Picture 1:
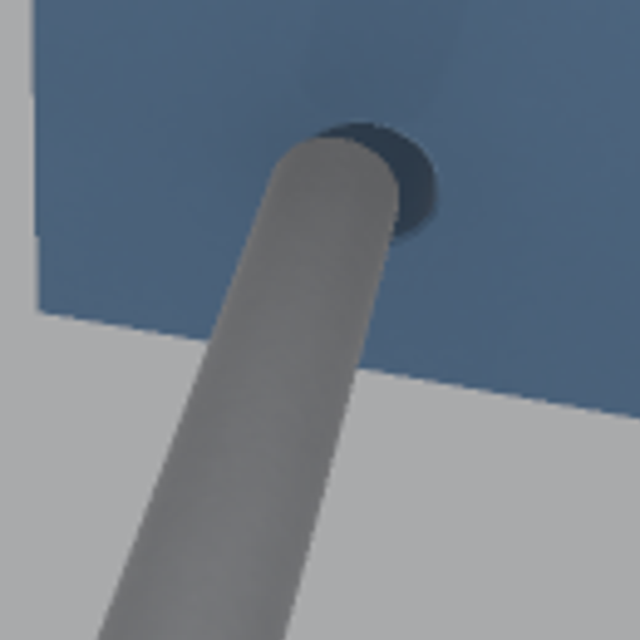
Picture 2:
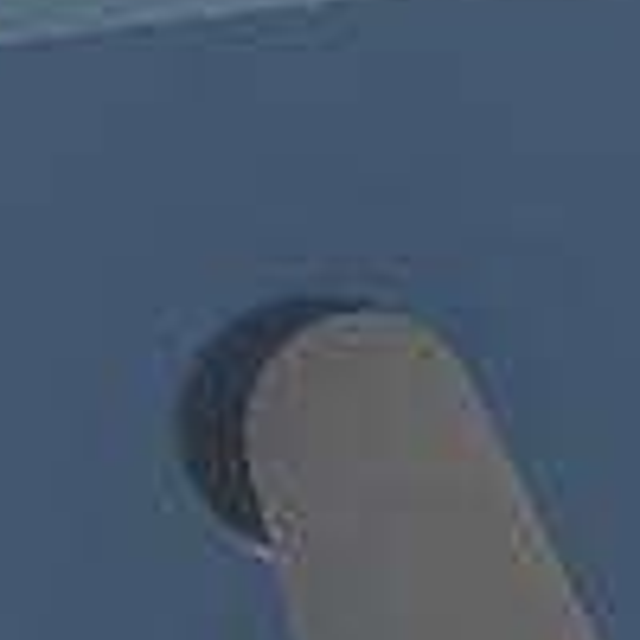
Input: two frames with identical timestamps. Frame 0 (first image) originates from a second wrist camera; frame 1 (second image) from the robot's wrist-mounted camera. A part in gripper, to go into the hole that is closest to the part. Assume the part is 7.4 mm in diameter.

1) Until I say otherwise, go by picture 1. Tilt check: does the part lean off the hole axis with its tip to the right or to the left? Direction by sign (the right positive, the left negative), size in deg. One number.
1
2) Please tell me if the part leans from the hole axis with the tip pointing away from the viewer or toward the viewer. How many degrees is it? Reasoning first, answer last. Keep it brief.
If it were straight, the part would be seen about 36° from end-on
It's seen about 33° from end-on
Its rear end leans 36 - 33 = 3° toward the viewer, so its tip points away from the viewer
=> away, 3 degrees
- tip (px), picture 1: [334, 194]
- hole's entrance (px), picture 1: [365, 186]
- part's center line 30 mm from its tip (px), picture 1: [219, 554]
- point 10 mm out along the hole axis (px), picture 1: [339, 293]
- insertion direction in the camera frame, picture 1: [0.25, -0.65, 0.72]
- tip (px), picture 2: [360, 426]
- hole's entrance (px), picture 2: [307, 427]
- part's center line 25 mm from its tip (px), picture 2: [437, 628]
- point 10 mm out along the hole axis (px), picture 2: [325, 481]
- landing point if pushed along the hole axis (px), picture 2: [358, 420]
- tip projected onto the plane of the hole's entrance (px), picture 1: [337, 181]
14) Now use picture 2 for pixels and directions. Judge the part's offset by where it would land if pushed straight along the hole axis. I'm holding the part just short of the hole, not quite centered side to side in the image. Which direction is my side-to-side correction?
Leftward.
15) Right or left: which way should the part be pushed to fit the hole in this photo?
It should be pushed to the left.
